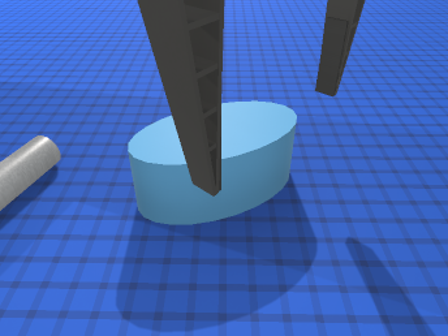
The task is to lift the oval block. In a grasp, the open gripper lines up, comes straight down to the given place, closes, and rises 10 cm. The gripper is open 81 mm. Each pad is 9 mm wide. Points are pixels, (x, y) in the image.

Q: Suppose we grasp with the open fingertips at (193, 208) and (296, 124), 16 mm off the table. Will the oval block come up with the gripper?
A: No.
